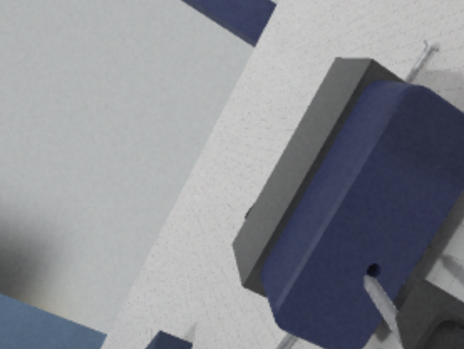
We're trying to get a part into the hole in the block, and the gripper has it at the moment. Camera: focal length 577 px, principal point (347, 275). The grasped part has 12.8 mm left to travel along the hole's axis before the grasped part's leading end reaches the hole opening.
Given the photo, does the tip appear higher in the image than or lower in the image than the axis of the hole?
Higher

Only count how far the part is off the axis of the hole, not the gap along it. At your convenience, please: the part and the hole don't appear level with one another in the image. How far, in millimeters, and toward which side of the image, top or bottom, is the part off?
Toward the top, 3.8 mm

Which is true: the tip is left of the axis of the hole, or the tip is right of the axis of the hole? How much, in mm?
6.1 mm left

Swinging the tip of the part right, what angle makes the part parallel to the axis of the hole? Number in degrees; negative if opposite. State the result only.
-2
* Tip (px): (365, 276)
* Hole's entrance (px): (374, 270)
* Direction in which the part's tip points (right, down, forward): [-0.22, -0.37, 0.90]
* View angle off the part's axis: 26 degrees
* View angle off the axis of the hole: 27 degrees
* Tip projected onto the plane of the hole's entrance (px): (351, 258)
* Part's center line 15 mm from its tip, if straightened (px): (385, 300)
